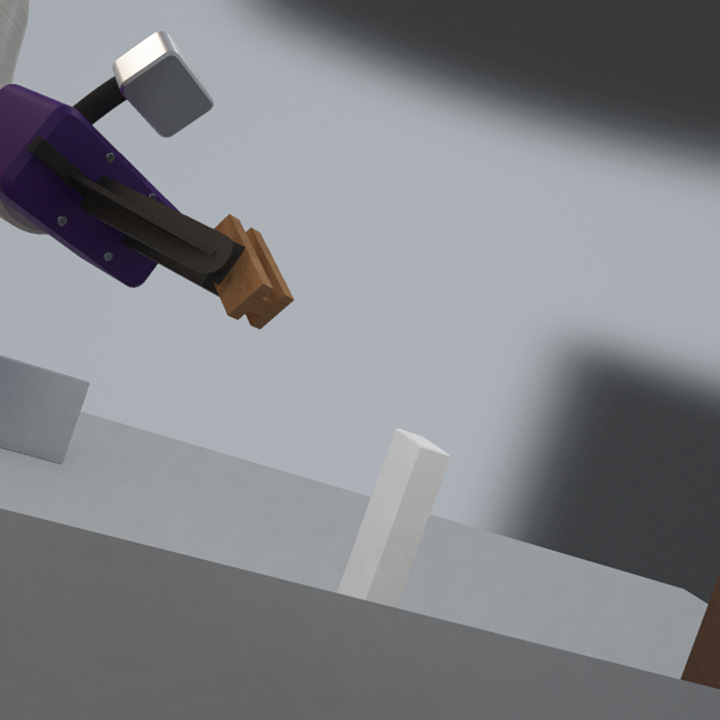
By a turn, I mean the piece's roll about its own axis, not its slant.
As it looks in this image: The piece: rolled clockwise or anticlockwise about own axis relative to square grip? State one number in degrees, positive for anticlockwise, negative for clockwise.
13
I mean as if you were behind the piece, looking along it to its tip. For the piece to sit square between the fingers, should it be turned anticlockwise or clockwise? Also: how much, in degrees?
Anticlockwise, 13°
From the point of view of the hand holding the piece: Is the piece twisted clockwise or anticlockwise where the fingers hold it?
Clockwise
